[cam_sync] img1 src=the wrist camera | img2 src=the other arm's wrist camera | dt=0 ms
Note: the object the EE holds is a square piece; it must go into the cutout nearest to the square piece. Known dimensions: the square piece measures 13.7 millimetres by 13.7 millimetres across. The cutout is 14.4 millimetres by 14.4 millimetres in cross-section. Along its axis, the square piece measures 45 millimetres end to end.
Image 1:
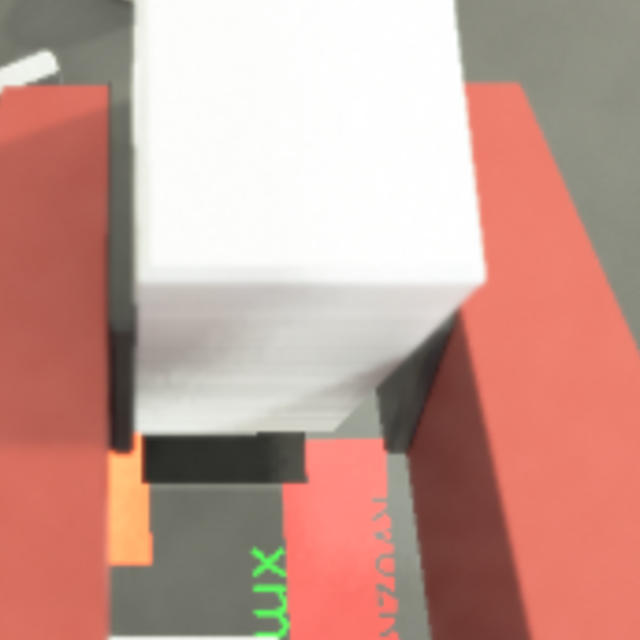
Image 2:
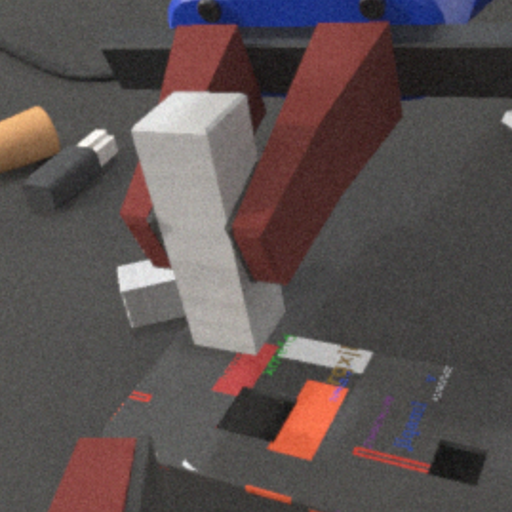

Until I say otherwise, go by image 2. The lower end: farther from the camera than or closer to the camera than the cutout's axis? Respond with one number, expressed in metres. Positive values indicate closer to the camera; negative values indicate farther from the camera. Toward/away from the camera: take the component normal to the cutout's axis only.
0.001
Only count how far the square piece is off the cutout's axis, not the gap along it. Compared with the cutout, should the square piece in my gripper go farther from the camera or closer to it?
It should go farther from the camera.
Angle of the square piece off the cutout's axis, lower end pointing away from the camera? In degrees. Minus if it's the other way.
-1
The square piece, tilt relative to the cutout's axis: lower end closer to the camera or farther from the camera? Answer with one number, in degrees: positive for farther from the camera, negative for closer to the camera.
-1
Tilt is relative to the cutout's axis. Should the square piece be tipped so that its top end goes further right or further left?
right
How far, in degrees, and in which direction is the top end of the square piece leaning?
2° to the left
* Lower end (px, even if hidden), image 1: (228,335)
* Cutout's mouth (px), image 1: (221,398)
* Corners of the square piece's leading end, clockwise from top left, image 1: (139,249), (310,249), (321,425), (141,425)
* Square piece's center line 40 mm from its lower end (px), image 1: (290,151)
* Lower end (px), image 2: (240,330)
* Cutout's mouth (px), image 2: (257,413)
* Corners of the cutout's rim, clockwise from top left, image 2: (243,385), (299,398), (273,443), (215,428)
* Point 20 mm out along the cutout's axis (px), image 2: (245,344)
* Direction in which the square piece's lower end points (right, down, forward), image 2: [0.15, 0.70, 0.70]
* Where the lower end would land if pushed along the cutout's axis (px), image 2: (256,415)
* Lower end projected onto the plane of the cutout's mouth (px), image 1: (220,389)
